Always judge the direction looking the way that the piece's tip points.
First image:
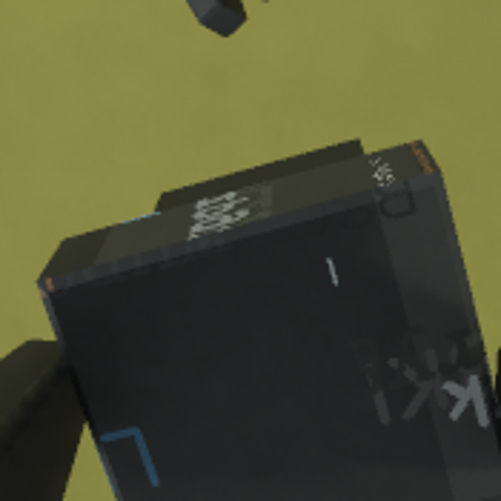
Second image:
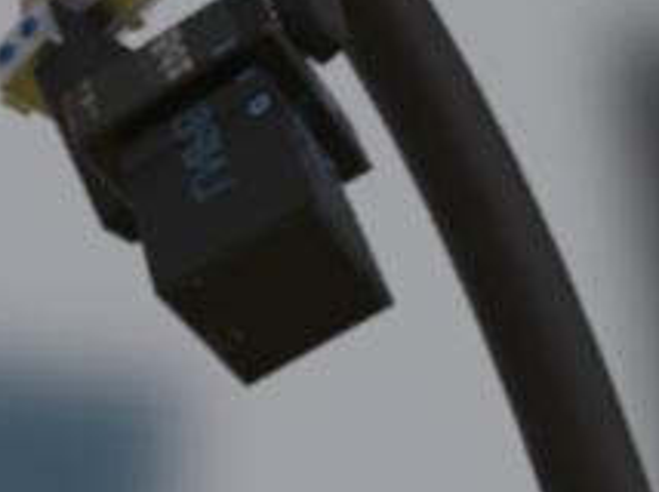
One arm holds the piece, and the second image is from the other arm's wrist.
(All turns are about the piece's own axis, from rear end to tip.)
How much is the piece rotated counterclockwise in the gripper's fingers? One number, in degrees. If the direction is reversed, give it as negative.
16

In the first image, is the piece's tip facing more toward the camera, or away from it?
away

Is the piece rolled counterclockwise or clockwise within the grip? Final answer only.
counterclockwise
